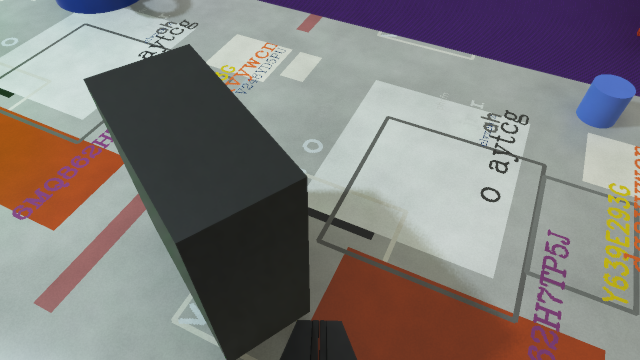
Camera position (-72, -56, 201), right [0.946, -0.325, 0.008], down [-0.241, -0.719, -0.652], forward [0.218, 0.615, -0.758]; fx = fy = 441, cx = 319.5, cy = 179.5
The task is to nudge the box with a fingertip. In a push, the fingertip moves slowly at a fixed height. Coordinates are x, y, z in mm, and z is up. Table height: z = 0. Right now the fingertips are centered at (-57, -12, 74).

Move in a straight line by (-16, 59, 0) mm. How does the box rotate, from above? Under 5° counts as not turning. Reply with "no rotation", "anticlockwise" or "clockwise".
no rotation

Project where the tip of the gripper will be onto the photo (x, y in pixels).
(224, 205)

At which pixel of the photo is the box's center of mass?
(209, 208)

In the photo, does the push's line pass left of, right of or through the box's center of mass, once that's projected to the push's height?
Through it

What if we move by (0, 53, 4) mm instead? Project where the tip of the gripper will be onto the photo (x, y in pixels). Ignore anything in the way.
(270, 200)

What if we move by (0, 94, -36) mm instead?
(255, 187)

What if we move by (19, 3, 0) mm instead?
(376, 316)
